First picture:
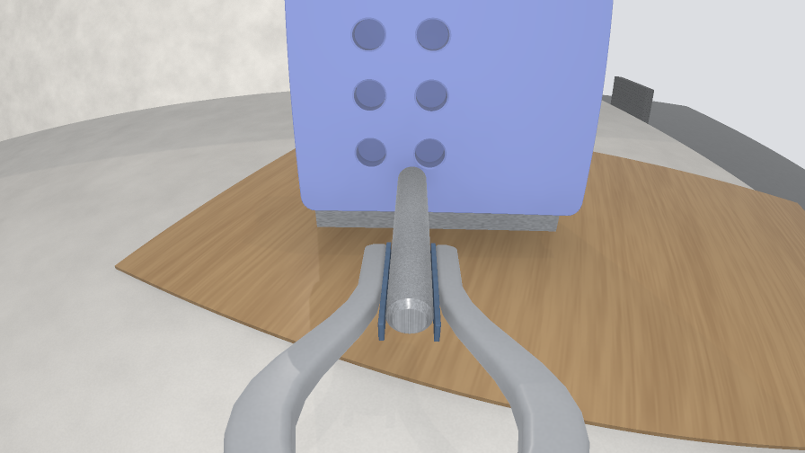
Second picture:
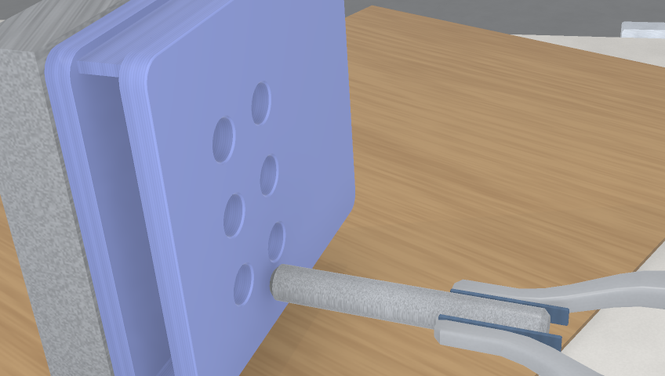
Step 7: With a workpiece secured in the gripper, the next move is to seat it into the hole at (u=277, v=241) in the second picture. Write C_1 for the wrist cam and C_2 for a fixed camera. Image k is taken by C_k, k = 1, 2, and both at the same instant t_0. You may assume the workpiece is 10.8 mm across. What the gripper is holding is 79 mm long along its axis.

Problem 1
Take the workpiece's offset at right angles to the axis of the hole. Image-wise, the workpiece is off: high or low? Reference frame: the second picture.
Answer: Low
